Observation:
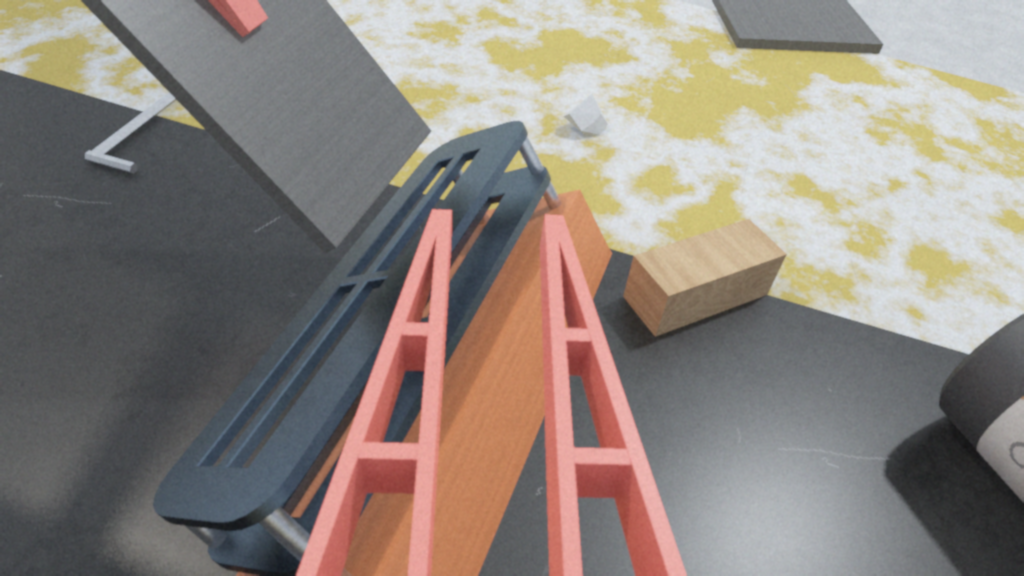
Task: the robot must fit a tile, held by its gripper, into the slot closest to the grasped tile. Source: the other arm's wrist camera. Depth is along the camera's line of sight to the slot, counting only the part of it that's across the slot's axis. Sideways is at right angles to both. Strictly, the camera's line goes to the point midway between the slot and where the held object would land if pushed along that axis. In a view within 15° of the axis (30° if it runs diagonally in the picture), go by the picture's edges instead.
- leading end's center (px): (383, 187)
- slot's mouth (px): (404, 211)
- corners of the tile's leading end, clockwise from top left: (420, 137), (432, 131), (337, 248), (325, 253)
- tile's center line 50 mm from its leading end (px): (264, 52)
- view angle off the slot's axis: 70°
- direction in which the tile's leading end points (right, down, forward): [0.59, 0.70, 0.40]
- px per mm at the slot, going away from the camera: 1.1
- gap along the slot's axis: 11.3 mm
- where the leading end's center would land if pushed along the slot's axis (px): (402, 216)
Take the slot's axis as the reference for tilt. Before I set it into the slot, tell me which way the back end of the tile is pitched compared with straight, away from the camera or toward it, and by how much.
Away from the camera by 6°
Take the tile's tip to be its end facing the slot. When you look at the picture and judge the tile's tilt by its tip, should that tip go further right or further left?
The tip should go further left.
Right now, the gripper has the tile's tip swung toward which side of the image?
Right
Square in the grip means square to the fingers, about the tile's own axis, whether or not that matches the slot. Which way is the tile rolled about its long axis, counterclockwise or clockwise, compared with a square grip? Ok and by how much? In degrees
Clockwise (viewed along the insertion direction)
0°
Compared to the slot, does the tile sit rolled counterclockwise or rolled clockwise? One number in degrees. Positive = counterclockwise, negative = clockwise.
-1
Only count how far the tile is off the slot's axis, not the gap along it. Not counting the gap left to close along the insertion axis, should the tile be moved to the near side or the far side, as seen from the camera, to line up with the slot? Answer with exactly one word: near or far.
far
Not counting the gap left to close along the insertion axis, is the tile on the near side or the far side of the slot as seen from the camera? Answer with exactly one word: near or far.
near
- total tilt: 10°
